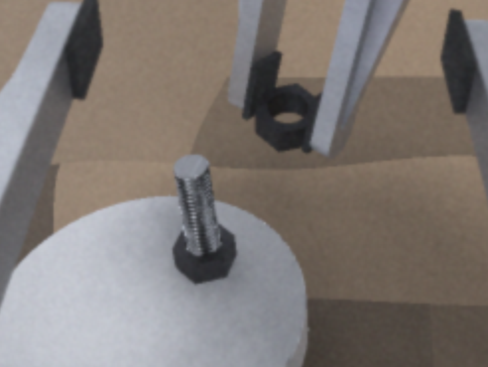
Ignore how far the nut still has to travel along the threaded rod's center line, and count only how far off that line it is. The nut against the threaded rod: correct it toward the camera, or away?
toward the camera
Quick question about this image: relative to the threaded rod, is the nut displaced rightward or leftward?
It's displaced rightward.
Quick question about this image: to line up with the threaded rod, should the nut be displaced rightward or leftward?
It should be displaced leftward.
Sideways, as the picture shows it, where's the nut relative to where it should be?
Too far right
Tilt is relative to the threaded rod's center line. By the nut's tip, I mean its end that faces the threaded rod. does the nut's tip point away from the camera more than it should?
yes
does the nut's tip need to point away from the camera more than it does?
no
